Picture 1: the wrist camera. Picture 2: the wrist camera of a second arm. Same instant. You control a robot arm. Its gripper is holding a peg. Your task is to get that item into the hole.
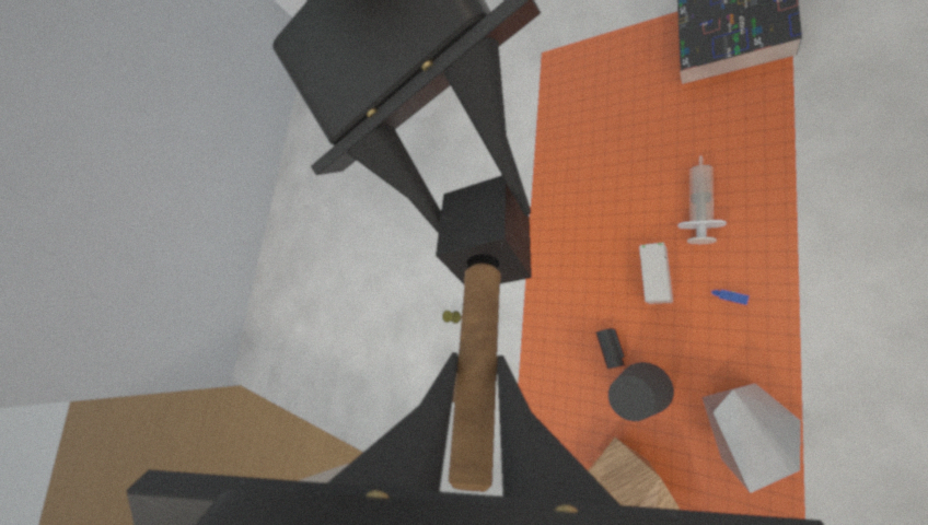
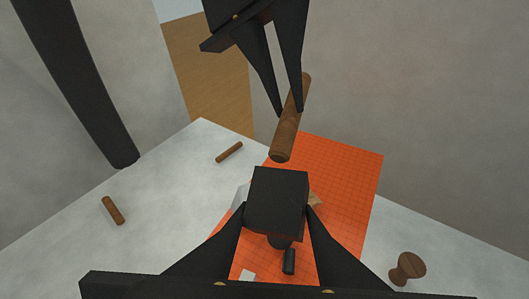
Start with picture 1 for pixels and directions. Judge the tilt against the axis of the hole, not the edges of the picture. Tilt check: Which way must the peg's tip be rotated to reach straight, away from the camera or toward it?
The tip must be rotated 7° away from the camera.
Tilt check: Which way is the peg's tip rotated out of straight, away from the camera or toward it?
The tip is rotated 7° toward the camera.
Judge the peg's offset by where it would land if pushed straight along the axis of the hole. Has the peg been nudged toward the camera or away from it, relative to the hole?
Toward it
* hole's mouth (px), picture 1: (482, 263)
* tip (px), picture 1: (483, 269)
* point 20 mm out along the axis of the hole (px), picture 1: (481, 302)
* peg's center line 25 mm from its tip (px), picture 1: (479, 327)
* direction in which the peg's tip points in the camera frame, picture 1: [0.08, -0.89, 0.45]
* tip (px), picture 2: (277, 159)
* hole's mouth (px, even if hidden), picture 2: (282, 175)
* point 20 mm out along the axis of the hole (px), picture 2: (287, 149)
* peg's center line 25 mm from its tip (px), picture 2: (286, 129)
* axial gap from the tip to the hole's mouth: 8.7 mm
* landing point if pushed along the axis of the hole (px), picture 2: (275, 171)
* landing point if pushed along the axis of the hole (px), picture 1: (483, 253)
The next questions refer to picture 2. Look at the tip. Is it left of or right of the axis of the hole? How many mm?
5.3 mm left
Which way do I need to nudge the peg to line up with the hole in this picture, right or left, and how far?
Right, 5.3 mm
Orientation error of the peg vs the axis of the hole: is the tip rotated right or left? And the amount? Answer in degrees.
5° left
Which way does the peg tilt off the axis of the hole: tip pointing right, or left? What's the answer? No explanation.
left
